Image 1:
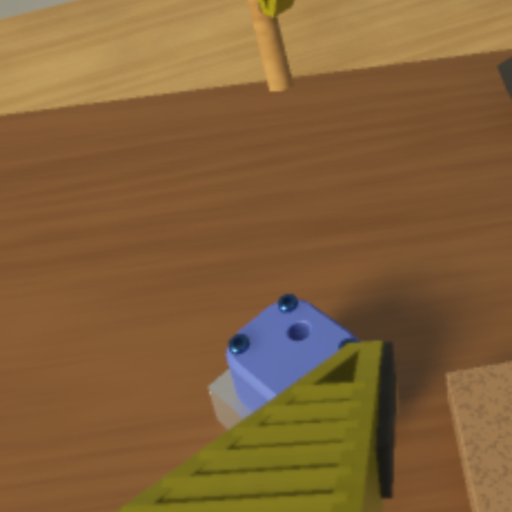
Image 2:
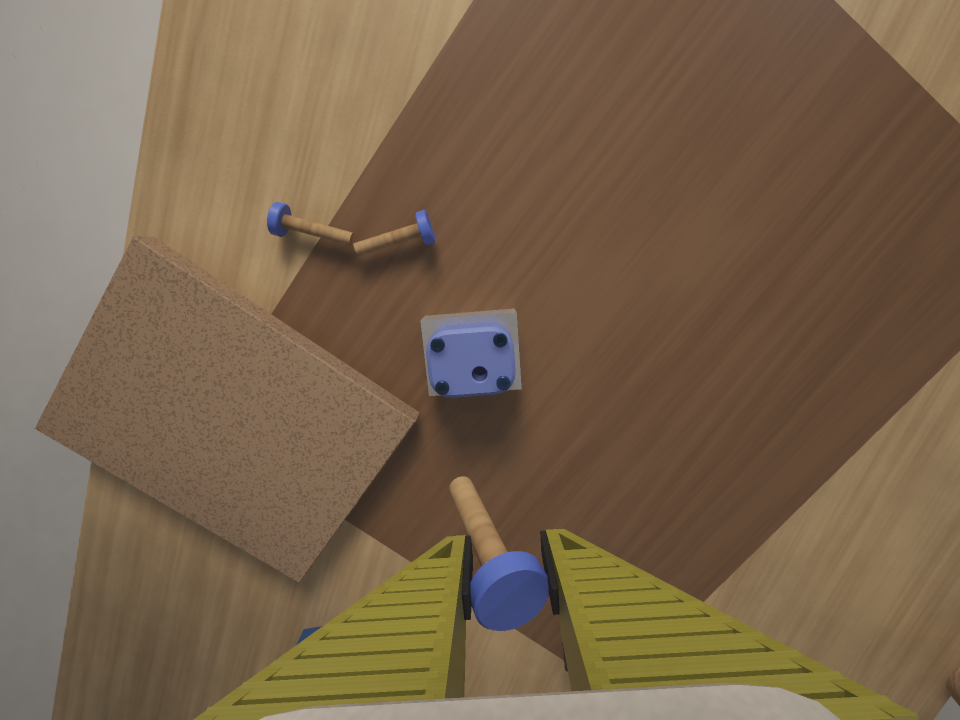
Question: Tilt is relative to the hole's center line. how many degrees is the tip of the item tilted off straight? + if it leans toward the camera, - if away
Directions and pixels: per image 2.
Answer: +6°

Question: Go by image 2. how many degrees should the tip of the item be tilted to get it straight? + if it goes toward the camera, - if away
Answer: -6°

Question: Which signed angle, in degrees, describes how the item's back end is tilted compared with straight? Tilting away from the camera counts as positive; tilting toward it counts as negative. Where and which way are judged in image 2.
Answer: +6°

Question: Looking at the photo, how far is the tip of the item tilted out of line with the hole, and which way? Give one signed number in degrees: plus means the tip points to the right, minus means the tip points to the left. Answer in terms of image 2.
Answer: -19°

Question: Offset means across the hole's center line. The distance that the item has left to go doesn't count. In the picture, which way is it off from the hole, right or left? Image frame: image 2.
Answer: left

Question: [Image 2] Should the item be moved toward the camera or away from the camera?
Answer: toward the camera

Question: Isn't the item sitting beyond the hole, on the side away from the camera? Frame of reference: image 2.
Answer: Yes
